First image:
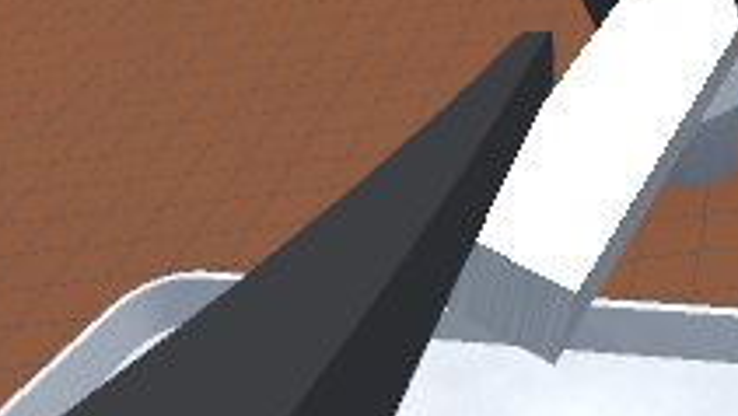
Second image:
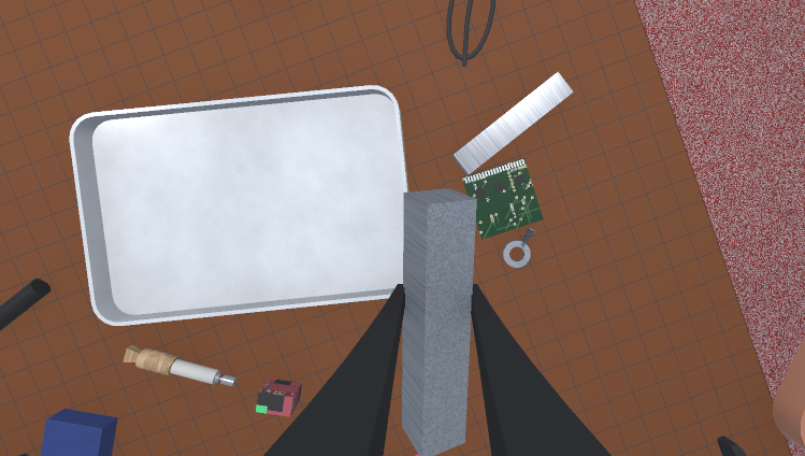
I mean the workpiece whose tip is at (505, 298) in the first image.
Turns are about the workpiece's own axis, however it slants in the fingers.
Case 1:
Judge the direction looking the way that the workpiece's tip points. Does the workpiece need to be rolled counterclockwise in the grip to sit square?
No

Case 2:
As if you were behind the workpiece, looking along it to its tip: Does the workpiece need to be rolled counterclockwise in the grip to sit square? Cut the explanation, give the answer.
No

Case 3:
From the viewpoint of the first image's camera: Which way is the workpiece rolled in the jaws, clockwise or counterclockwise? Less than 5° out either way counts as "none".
Clockwise
